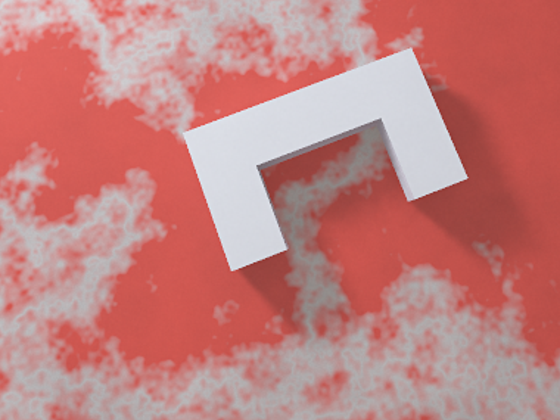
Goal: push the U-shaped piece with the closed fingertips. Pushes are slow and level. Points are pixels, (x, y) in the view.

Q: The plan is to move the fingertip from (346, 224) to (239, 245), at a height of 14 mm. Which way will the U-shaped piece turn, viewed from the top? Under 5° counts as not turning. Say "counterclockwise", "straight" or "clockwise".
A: clockwise
